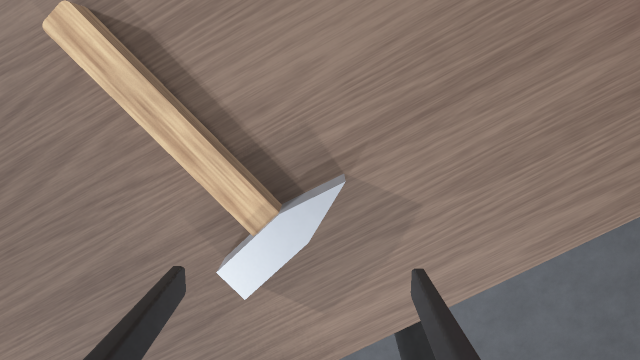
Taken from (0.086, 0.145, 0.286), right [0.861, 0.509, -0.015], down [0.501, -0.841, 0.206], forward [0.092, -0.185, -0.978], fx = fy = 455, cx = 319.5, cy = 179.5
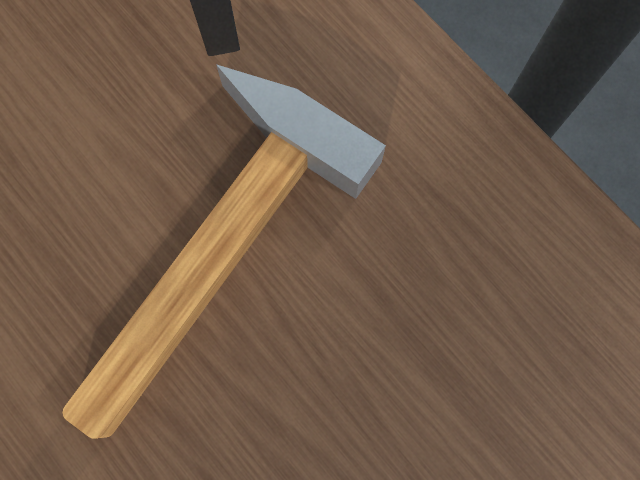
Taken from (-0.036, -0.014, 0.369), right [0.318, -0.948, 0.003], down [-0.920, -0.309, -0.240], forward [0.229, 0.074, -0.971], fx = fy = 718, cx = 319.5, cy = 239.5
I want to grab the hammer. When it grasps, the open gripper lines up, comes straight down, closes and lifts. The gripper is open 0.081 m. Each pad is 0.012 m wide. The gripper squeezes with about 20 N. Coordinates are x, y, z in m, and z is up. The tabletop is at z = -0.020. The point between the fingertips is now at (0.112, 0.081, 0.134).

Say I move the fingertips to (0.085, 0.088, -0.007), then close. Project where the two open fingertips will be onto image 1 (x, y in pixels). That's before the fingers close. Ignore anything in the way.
(218, 160) and (343, 160)

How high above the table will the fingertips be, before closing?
0.013 m

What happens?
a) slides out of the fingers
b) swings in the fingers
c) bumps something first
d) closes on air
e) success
c

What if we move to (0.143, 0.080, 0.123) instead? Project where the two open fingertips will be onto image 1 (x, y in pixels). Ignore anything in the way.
(262, 307) and (471, 310)

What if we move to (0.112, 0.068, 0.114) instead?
(187, 284) and (386, 286)

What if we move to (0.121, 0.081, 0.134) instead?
(208, 292) and (433, 294)

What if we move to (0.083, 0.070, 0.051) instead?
(174, 205) and (325, 206)

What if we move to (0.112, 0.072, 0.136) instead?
(171, 303) and (398, 305)

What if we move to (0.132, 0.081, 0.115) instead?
(244, 283) and (444, 285)

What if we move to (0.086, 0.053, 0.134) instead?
(88, 307) and (309, 310)

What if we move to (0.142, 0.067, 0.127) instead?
(242, 338) and (453, 340)
